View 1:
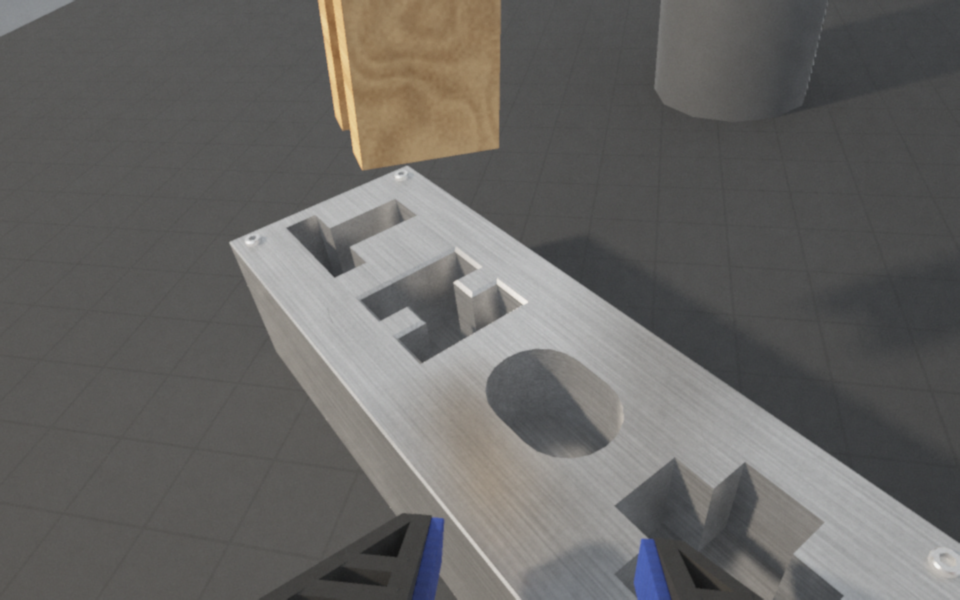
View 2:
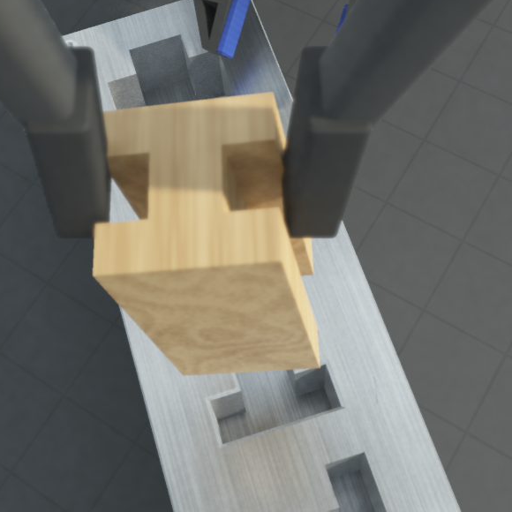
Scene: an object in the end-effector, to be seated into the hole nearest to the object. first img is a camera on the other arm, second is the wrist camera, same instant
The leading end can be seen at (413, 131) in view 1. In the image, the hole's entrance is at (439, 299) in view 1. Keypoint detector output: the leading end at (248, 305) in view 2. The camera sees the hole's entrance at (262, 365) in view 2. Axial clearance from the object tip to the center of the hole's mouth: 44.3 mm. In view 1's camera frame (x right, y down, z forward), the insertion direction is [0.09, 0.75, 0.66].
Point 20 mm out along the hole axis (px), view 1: (427, 232)
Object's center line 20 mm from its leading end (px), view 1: (405, 26)
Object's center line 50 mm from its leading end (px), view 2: (196, 203)
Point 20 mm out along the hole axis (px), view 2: (258, 340)
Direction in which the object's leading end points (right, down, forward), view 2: [0.21, 0.43, 0.88]
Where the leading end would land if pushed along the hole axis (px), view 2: (258, 366)
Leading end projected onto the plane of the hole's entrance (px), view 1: (442, 297)
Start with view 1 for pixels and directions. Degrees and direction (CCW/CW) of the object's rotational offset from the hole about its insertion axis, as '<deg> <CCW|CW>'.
16 CW
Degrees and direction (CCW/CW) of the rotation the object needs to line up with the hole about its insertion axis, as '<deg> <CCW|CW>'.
16 CCW
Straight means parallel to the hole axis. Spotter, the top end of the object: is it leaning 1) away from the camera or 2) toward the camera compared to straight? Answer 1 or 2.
1
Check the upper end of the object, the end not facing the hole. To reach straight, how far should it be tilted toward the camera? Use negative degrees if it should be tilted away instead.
2°
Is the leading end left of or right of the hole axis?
Right
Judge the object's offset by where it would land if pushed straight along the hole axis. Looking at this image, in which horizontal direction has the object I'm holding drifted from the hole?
To the right.
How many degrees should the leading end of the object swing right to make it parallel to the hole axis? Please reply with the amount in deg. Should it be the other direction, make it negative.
6
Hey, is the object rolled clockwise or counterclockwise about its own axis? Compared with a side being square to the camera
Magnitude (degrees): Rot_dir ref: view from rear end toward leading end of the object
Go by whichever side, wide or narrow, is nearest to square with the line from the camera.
Counterclockwise, 14 degrees
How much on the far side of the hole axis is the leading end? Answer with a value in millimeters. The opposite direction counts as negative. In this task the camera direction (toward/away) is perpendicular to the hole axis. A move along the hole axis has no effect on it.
0.4
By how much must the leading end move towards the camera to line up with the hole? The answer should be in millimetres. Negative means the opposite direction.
0.4
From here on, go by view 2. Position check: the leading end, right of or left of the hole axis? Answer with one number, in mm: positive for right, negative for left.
-0.9
